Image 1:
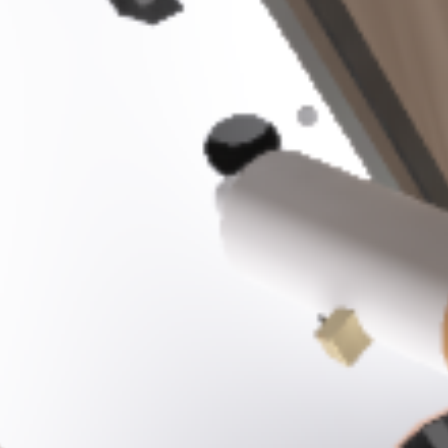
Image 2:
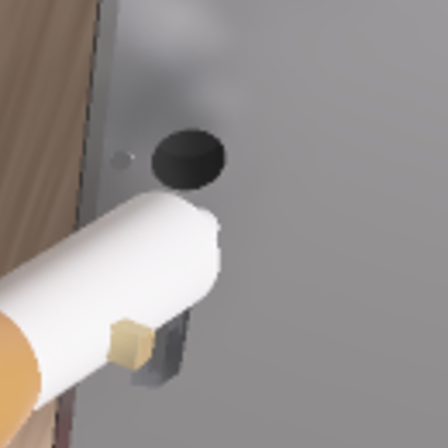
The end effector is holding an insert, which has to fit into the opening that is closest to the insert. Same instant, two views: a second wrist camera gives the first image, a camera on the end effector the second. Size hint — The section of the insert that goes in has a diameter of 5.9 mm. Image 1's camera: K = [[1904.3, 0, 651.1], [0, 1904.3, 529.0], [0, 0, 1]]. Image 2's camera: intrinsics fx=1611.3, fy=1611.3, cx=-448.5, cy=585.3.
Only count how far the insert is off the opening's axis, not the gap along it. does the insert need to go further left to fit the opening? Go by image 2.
yes
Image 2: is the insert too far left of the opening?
no
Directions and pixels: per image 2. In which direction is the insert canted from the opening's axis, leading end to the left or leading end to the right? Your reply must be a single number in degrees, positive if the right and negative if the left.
32.3
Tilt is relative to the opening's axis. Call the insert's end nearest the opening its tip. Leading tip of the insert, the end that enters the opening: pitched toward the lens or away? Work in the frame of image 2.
Away
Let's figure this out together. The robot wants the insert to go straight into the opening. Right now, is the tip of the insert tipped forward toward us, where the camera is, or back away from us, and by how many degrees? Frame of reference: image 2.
Back away from us, 9.4 degrees.
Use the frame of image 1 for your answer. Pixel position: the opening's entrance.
(243, 147)
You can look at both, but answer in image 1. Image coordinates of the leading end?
(229, 195)
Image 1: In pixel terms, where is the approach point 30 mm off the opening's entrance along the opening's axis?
(296, 361)
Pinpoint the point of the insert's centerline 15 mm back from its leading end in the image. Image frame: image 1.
(349, 249)
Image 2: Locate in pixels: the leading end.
(202, 225)
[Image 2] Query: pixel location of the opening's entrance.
(188, 160)
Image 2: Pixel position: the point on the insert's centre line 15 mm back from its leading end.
(103, 288)
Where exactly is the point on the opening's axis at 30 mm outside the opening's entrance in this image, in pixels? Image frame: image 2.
(178, 352)
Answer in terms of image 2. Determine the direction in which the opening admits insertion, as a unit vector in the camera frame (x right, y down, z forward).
[0.28, -0.71, 0.64]
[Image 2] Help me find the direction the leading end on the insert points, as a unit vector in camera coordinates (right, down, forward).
[0.76, -0.47, 0.44]
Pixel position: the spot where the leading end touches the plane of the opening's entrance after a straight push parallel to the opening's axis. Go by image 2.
(204, 176)
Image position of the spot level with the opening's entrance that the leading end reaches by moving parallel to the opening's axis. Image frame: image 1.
(216, 141)
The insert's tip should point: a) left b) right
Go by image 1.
b
